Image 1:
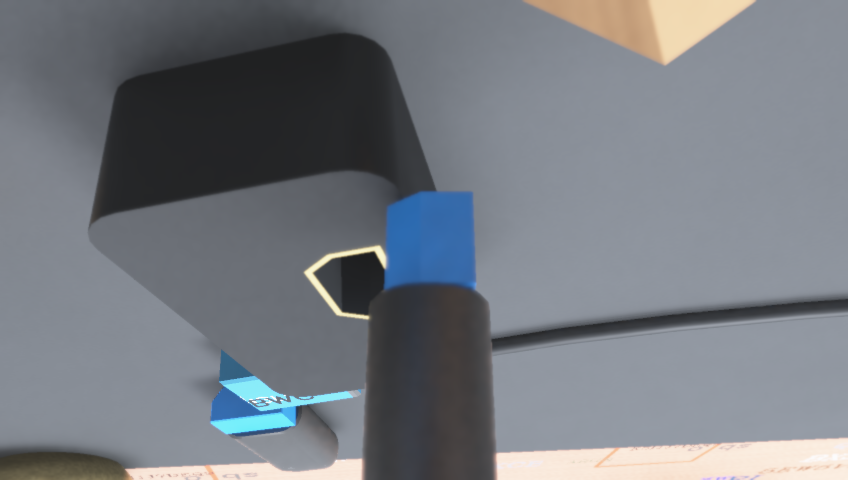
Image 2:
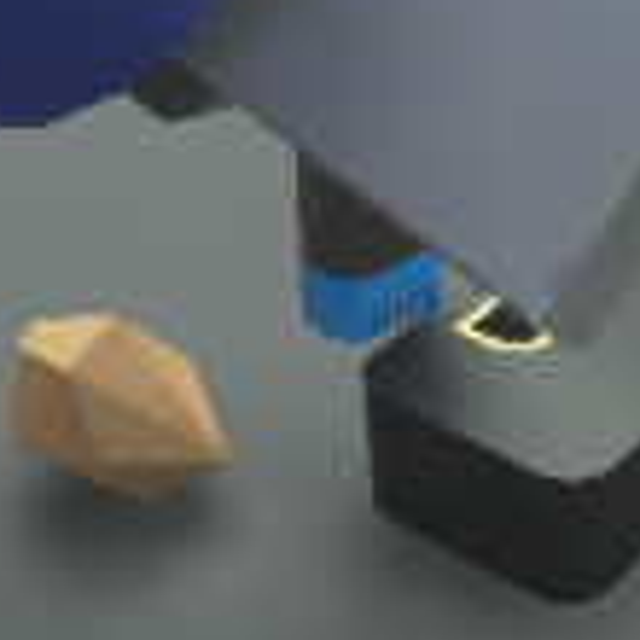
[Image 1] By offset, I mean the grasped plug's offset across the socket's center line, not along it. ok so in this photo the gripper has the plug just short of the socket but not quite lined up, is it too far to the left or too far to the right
too far to the right
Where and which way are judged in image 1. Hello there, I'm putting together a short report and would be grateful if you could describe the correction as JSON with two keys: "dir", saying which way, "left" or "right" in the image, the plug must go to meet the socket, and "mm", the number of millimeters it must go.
{"dir": "left", "mm": 7.7}
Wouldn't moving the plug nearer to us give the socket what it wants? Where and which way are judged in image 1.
No
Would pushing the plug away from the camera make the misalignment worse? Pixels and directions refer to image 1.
No
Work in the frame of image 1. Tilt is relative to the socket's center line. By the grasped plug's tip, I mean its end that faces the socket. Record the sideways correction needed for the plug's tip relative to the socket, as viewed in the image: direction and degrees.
Left, 5°
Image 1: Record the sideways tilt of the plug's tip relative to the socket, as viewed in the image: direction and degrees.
Right, 5°
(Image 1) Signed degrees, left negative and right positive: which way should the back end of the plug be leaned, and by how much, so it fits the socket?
+5°
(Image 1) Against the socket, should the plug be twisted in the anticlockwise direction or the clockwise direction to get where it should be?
anticlockwise
